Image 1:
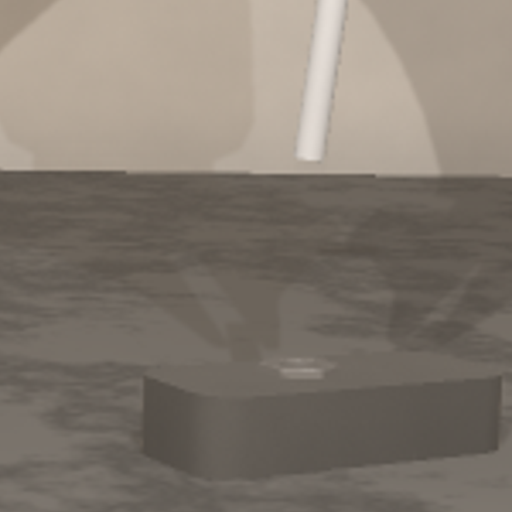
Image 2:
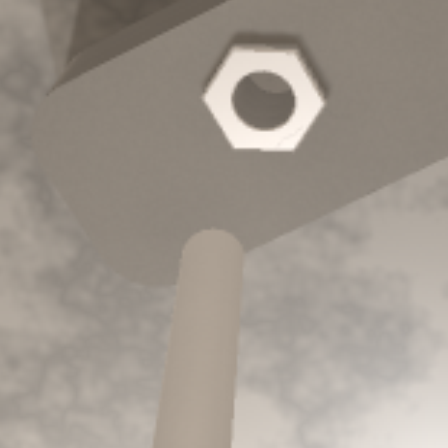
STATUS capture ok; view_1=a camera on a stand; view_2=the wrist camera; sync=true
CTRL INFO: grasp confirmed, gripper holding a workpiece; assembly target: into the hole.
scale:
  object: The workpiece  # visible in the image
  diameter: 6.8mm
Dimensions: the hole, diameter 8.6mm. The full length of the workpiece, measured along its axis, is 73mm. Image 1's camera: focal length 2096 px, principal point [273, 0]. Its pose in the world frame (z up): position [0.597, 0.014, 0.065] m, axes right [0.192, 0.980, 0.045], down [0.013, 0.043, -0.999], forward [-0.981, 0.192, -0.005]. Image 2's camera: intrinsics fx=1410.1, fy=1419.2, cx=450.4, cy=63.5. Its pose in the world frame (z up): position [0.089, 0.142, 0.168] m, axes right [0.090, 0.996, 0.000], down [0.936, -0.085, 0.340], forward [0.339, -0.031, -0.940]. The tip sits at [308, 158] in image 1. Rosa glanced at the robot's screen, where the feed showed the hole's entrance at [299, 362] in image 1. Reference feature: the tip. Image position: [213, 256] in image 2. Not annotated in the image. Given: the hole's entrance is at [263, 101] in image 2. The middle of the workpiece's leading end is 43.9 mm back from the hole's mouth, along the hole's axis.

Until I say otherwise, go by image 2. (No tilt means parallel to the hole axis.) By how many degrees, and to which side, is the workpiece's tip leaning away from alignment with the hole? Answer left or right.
6 degrees, left
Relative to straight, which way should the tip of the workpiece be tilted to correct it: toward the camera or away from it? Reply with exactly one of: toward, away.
toward
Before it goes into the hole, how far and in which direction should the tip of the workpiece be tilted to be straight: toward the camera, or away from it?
2° toward the camera
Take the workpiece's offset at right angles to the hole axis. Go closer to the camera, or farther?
Closer.
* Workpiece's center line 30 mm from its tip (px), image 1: [329, 20]
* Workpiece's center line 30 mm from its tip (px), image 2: [196, 412]
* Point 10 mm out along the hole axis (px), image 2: [254, 128]
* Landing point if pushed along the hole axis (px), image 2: [263, 108]
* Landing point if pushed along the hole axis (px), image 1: [299, 363]
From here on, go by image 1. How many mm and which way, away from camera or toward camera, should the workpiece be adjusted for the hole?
1.1 mm away from the camera.
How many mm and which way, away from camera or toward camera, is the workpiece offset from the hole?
1.1 mm toward the camera.
